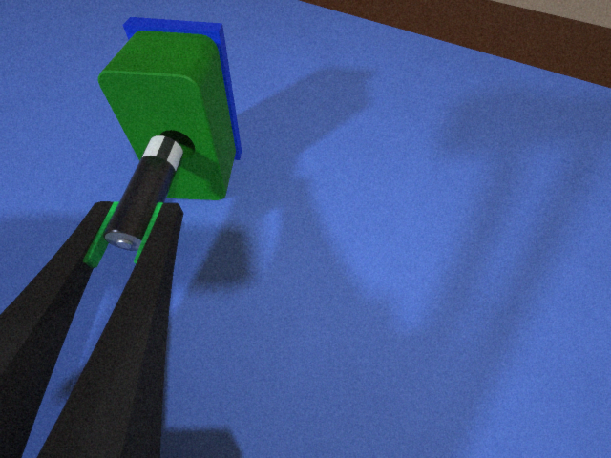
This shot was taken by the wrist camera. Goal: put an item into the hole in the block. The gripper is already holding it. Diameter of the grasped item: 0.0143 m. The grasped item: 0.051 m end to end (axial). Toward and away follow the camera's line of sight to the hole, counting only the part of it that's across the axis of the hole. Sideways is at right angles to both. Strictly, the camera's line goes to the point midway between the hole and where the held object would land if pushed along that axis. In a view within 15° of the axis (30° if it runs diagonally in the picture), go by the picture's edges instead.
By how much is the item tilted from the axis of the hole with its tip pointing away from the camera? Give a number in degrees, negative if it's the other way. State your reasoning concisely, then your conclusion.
If it were straight, the item would be seen about 45° from end-on
It's seen about 47° from end-on
Its rear end leans 47 - 45 = 2° farther from the camera, so its tip points closer to the camera
=> -2

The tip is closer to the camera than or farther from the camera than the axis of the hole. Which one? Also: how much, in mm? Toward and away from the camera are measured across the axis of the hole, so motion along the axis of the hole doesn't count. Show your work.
Tip at [166, 148], hole at [177, 144]
Gap along the axis ≈ 0.5 mm
Pushed straight in, it lands at [167, 147]
Its miss has a component of 6.7 px farther from the camera
Scale that way ≈ 1.58 px/mm
Offset = 6.7 / 1.58 = 4.2 mm
=> Farther, 4.2 mm

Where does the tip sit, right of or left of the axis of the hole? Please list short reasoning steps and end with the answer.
Tip at [166, 148], hole at [177, 144]
Gap along the axis ≈ 0.5 mm
Pushed straight in, it lands at [167, 147]
Its miss has a component of 8.2 px left
Scale that way ≈ 2.51 px/mm
Offset = 8.2 / 2.51 = 3.3 mm
=> Left

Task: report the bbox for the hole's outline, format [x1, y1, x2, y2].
[158, 130, 194, 158]

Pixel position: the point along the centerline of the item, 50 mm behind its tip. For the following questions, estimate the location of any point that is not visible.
[125, 242]

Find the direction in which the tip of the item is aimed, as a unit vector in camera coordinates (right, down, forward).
[0.03, -0.83, 0.55]

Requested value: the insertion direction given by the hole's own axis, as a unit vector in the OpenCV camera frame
[0.00, -0.81, 0.59]

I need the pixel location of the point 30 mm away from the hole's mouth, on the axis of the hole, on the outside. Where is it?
[156, 193]
